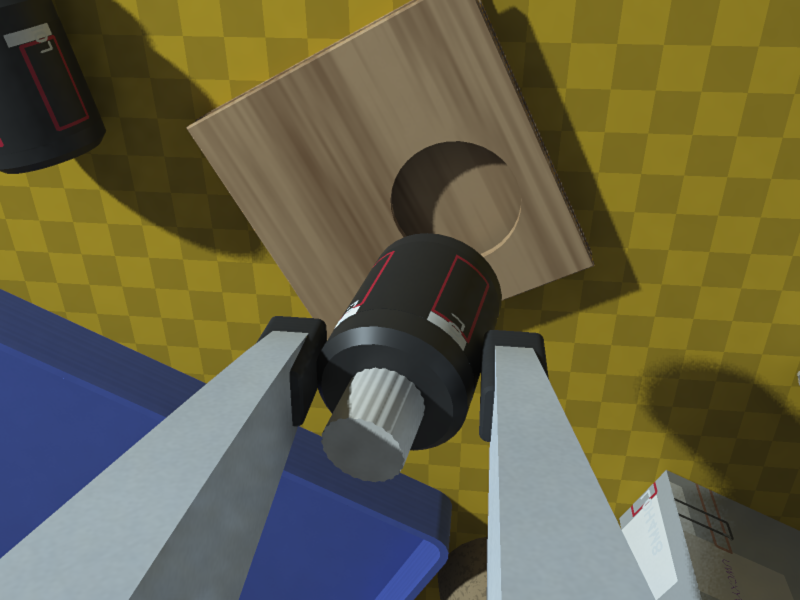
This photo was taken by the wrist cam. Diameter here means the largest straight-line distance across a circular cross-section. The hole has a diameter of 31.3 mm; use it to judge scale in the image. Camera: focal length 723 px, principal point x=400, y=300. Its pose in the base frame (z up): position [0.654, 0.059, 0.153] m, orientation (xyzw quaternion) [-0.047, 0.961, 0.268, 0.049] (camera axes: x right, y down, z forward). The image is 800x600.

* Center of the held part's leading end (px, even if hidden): x=438, y=286
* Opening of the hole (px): x=455, y=204
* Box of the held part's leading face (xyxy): [385, 237, 493, 332]
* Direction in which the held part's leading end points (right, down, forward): [0.29, -0.55, 0.79]
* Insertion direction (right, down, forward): [0.12, -0.51, 0.85]
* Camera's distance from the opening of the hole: 17.5 cm
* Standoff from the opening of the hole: 32.1 mm
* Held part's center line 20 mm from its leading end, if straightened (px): x=430, y=341
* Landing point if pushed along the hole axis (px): x=447, y=221
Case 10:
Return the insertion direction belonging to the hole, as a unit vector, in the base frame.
[0.00, 0.00, -1.00]
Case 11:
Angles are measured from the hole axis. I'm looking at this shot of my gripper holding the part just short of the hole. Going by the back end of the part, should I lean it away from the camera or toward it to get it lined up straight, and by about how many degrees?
Toward the camera, 5°
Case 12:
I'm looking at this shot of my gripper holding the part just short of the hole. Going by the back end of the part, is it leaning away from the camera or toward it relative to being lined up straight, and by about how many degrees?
Away from the camera, 5°
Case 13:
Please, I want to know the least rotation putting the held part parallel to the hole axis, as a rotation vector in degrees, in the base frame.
[4, -10, 0]
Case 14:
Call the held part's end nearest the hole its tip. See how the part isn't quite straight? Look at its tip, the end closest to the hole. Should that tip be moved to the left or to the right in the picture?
Left
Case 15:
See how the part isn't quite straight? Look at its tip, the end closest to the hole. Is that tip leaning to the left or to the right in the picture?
Right
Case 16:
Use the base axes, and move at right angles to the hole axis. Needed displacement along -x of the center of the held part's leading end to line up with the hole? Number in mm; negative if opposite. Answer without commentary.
1.3
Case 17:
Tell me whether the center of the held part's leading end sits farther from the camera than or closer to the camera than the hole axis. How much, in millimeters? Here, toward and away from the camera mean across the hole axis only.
4.7 mm farther
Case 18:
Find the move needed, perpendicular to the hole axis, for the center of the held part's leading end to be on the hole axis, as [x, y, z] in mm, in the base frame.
[-1.3, -4.6, 0.0]
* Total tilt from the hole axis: 11 degrees
